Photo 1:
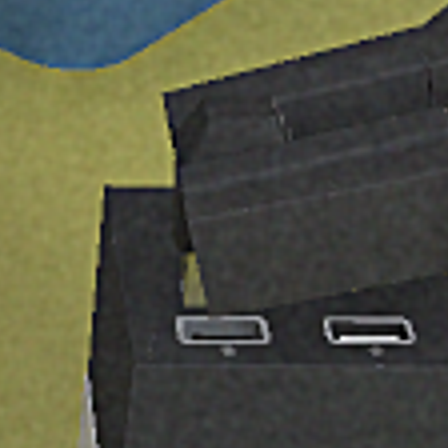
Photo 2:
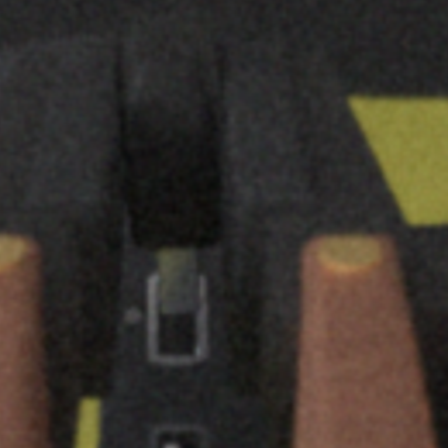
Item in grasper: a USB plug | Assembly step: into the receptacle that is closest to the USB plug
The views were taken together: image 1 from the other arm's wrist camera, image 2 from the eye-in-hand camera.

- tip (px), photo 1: [220, 297]
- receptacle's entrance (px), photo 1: [222, 330]
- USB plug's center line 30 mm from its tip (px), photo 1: [236, 134]
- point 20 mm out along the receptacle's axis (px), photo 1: [238, 224]
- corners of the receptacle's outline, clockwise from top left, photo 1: [181, 320], [259, 320], [264, 340], [184, 339]
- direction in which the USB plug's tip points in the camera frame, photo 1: [-0.05, 0.70, 0.71]
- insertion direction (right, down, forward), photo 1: [-0.08, 0.73, 0.68]
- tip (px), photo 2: [181, 277]
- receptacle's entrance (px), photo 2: [177, 316]
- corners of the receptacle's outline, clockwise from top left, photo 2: [156, 279], [196, 278], [199, 356], [156, 356]
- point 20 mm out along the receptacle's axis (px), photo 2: [175, 199]
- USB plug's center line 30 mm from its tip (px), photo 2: [167, 74]
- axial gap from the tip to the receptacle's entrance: 6.0 mm
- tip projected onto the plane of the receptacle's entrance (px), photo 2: [181, 310]
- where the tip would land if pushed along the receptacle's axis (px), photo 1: [215, 327]
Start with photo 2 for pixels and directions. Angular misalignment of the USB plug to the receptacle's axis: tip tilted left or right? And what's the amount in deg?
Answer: right, 2°
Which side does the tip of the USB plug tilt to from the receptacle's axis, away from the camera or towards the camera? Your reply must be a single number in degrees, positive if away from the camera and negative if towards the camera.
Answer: -2
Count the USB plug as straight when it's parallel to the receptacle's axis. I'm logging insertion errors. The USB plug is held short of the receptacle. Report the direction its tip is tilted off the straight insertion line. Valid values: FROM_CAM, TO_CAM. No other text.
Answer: TO_CAM
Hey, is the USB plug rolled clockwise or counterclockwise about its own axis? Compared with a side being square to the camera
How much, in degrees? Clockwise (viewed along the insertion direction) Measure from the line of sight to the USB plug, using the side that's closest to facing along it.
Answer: clockwise, 2°
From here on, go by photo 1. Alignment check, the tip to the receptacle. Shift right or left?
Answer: right
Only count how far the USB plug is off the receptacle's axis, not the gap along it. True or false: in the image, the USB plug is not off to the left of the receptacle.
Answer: False
